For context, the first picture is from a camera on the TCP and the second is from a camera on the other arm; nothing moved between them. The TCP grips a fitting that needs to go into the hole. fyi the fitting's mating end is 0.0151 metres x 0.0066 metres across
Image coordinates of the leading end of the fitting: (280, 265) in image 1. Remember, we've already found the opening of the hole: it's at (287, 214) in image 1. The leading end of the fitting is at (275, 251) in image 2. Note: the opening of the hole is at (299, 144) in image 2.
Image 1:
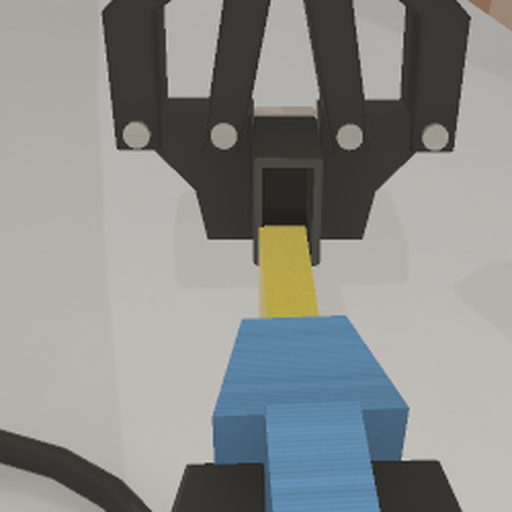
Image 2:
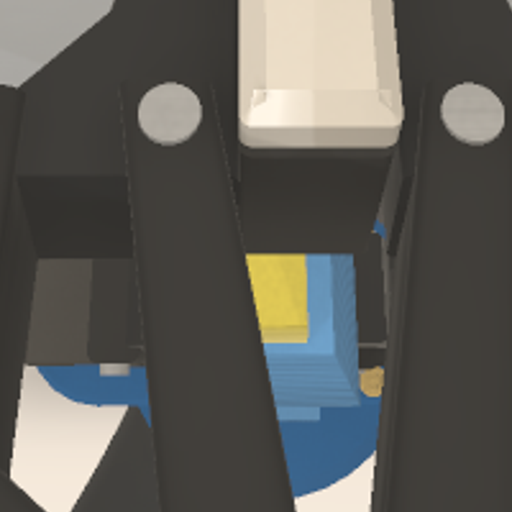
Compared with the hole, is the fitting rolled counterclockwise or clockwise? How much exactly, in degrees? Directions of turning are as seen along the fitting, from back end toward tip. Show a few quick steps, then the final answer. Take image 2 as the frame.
Across its tip, its midline runs from (246, 252) to (304, 251)
Matched to the hole, that would run from (246, 252) to (304, 251)
So it's rolled about 0°
Final answer: 0°
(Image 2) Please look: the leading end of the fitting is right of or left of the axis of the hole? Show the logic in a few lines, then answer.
Tip at (275, 251), hole at (299, 144)
Gap along the axis ≈ 23.4 mm
Pushed straight in, it lands at (283, 169)
Its miss has a component of 14.2 px left
Scale that way ≈ 10.56 px/mm
Offset = 14.2 / 10.56 = 1.3 mm
Final answer: Left
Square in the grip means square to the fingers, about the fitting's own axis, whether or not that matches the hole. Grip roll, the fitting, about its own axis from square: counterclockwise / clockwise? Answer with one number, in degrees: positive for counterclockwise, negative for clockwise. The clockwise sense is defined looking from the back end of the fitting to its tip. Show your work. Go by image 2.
Across its tip, its midline runs from (246, 252) to (304, 251)
Square in the fingers, that would run from (246, 252) to (304, 251)
So it's rolled about 0°
Final answer: 0
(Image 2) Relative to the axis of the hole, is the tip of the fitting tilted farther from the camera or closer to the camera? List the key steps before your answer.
Tip at (275, 251)
50 mm back along its center line: (282, 297)
If it were straight, that would be at (265, 369)
The difference has a component of 71.7 px farther from the camera
At about 7.62 px/mm, that's 71.7 / 7.62 = 9.4 mm
Its back end leans asin(9.4 / 50) = 11° that way, so its tip points closer to the camera
Final answer: Closer
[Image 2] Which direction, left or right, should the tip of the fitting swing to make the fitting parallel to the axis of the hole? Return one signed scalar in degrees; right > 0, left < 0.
2
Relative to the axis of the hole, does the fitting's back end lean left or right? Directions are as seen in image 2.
Right
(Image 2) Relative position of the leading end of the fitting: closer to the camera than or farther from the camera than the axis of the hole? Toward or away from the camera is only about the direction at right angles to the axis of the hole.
Closer
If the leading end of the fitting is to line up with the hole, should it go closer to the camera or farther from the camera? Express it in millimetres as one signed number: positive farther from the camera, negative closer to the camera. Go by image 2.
2.5
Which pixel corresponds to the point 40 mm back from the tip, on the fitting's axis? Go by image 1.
(305, 479)
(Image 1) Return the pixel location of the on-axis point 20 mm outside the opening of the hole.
(291, 269)
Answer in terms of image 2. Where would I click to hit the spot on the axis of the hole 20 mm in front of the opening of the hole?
(291, 218)
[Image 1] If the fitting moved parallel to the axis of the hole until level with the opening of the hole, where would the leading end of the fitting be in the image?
(278, 202)
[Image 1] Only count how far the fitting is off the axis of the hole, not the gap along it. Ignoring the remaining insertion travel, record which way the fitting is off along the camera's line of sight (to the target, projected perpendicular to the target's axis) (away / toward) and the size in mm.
Toward, 2.4 mm
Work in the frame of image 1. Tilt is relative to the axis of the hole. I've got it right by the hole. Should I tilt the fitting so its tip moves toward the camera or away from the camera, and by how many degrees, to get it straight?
Tip away from the camera, 11°
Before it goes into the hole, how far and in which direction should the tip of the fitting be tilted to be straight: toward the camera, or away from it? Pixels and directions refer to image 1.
11° away from the camera
